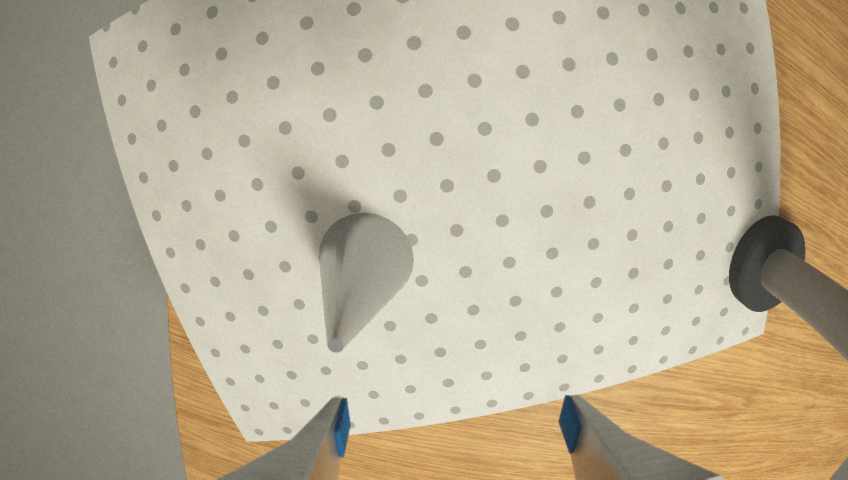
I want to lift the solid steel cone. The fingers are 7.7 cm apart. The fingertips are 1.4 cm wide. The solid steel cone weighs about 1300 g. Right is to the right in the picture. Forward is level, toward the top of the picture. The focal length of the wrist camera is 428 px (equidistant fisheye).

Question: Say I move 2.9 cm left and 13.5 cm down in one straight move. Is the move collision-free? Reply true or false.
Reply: false

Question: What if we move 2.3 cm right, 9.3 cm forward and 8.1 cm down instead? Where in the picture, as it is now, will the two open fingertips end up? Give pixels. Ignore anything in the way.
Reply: (416, 119) and (581, 124)

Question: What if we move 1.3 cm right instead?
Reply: (385, 412) and (593, 405)
